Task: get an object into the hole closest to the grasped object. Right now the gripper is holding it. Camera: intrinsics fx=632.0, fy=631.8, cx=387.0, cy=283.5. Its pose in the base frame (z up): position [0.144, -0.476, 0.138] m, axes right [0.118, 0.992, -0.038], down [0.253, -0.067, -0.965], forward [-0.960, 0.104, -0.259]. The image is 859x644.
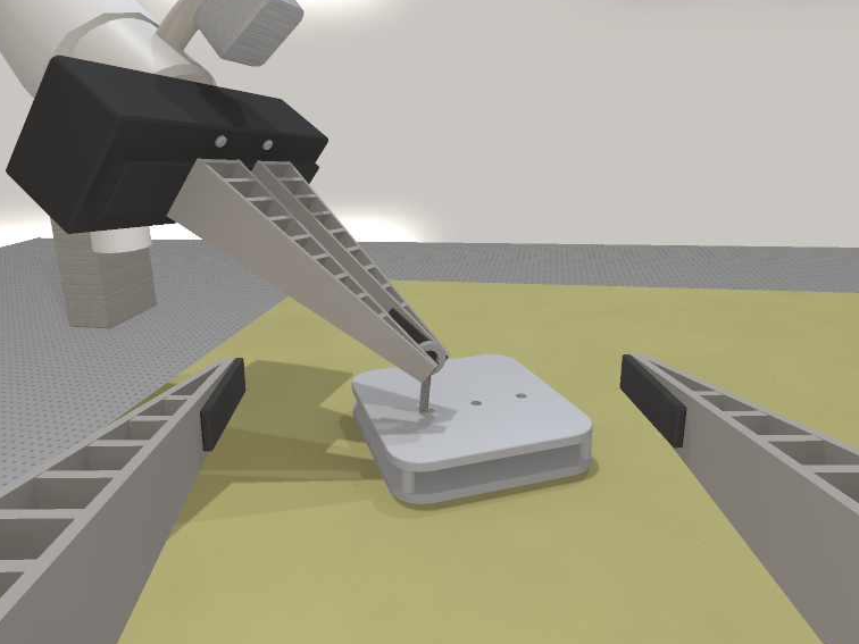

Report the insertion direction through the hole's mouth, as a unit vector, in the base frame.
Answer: [0.00, 0.00, -1.00]
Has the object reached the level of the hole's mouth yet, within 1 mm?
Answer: Yes
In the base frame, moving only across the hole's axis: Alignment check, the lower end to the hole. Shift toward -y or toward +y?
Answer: +y
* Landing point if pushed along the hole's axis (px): [423, 413]
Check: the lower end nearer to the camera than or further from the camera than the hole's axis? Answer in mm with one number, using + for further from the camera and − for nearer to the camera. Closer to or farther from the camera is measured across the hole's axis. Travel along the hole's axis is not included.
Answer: -2.1
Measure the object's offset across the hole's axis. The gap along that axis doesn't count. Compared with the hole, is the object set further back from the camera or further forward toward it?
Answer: Further forward
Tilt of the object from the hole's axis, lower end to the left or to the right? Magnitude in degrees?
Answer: Left, 7°
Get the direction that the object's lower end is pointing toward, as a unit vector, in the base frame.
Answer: [-0.03, -0.11, -0.99]
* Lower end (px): [423, 411]
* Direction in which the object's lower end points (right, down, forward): [-0.08, 0.96, 0.28]
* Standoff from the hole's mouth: 0.9 mm
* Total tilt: 7°
